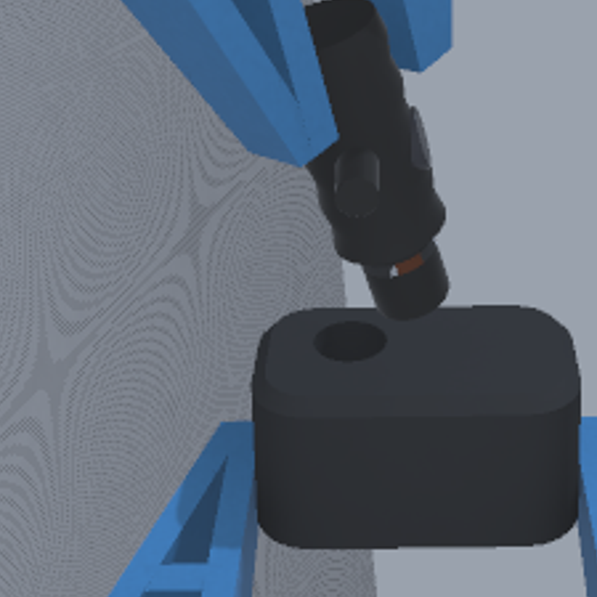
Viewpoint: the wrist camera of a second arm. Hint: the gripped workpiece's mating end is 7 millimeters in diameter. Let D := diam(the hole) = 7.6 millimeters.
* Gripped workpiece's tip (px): (413, 295)
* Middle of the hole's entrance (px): (350, 340)
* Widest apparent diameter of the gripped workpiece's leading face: 77 px
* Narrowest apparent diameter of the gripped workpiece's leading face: 46 px
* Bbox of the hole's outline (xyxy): [313, 321, 386, 361]
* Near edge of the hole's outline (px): (349, 361)
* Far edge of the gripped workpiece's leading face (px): (410, 272)
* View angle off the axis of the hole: 59°
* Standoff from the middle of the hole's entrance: 1.31 cm
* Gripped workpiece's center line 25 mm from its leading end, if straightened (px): (409, 34)
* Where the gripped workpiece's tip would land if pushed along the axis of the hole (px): (415, 423)
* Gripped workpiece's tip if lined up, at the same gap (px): (347, 224)
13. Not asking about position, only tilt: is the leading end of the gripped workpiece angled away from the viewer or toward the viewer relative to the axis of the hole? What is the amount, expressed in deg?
Away, 7°
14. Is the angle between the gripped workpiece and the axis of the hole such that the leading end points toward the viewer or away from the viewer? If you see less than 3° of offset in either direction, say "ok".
Away
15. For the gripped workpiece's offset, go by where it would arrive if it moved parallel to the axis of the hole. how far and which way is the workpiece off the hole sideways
6.2 mm right
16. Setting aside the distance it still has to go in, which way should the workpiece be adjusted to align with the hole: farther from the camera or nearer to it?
Farther
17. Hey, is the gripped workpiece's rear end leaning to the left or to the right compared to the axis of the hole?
Left
